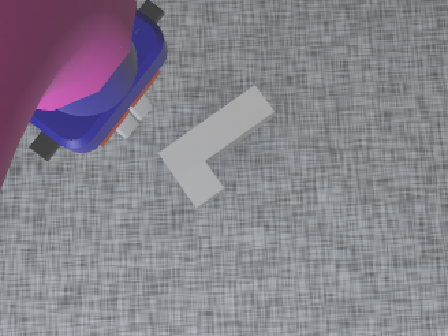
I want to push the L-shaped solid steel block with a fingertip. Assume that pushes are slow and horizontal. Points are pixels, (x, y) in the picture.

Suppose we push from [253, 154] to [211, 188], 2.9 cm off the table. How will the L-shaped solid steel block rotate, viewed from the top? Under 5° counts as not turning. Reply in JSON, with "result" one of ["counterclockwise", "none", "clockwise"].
{"result": "clockwise"}
